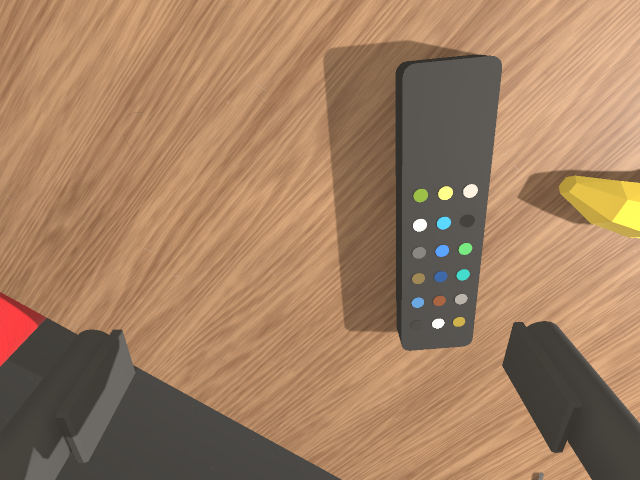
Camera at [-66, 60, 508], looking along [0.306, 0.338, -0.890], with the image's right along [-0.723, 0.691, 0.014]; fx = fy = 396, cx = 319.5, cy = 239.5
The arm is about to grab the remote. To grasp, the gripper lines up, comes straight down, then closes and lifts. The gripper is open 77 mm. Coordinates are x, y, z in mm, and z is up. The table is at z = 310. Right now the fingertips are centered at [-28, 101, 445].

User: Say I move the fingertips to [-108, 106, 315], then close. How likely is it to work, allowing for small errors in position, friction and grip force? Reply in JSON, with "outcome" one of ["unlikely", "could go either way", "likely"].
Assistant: {"outcome": "unlikely"}
